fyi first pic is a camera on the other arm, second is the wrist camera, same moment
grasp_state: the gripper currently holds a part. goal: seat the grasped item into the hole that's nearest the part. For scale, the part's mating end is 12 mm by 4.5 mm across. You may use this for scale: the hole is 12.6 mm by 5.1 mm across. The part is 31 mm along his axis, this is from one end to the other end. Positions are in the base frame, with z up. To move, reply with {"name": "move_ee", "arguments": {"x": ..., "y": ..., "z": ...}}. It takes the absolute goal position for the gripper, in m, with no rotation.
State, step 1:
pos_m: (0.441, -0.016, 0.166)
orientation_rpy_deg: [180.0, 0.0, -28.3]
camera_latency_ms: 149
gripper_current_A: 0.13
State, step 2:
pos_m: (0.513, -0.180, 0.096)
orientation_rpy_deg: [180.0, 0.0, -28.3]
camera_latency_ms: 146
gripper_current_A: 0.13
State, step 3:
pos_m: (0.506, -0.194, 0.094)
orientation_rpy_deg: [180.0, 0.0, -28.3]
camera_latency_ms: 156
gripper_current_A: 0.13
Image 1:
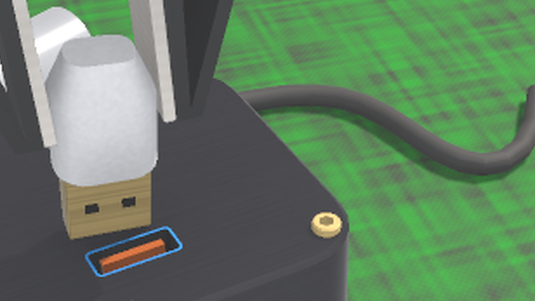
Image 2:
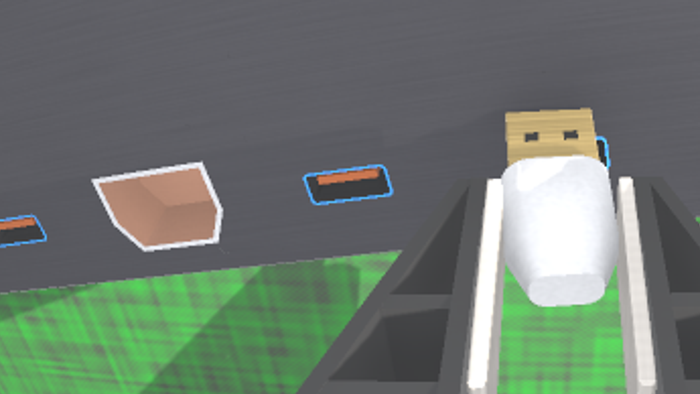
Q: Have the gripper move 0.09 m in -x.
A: {"name": "move_ee", "arguments": {"x": 0.416, "y": -0.194, "z": 0.094}}
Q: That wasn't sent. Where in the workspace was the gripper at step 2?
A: (0.513, -0.180, 0.096)
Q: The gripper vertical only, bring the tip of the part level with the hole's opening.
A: {"name": "move_ee", "arguments": {"x": 0.506, "y": -0.194, "z": 0.093}}
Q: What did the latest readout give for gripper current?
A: 0.13 A
